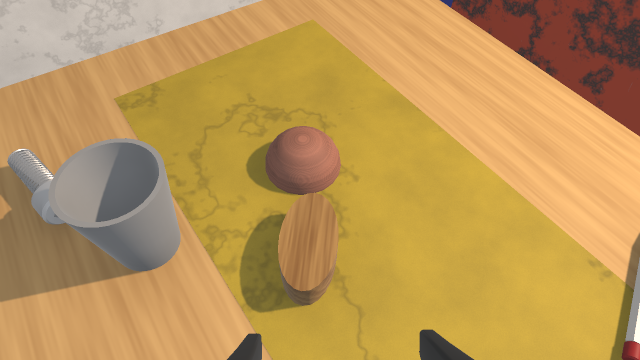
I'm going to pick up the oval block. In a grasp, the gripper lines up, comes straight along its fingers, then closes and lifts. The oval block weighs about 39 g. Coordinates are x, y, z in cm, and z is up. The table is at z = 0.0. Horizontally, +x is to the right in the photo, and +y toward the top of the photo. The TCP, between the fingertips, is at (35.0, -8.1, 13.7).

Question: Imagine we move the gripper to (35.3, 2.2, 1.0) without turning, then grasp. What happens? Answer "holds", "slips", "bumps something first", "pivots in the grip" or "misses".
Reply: bumps something first

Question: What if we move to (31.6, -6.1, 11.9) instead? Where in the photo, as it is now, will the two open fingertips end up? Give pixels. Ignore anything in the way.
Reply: (187, 306) and (321, 303)

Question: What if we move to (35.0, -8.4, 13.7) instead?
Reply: (261, 356) and (420, 353)

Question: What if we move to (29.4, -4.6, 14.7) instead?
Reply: (115, 241) and (262, 239)

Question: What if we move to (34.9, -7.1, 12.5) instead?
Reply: (266, 329) and (408, 326)

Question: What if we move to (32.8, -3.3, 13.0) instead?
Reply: (220, 234) and (348, 232)

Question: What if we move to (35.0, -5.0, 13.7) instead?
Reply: (268, 263) and (408, 260)
